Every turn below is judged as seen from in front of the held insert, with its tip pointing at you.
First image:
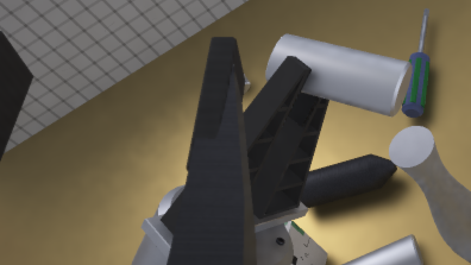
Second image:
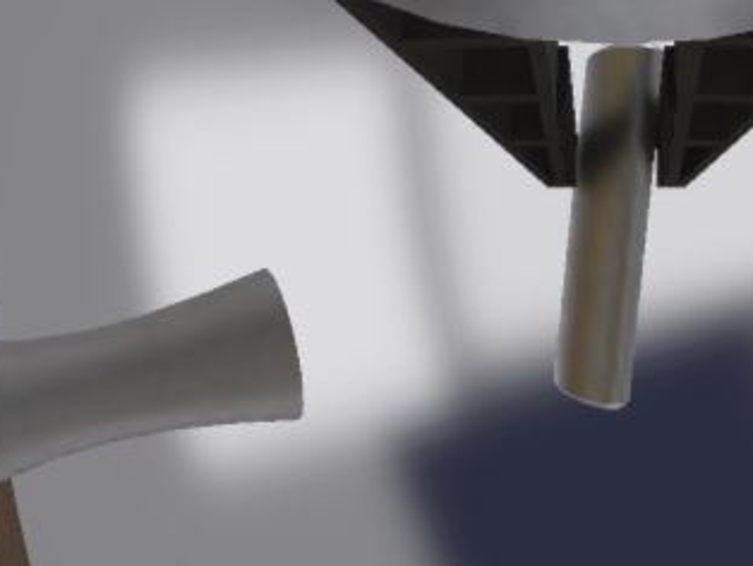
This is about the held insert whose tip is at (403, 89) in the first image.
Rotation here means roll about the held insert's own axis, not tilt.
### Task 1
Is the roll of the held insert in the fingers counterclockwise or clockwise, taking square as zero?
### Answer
clockwise
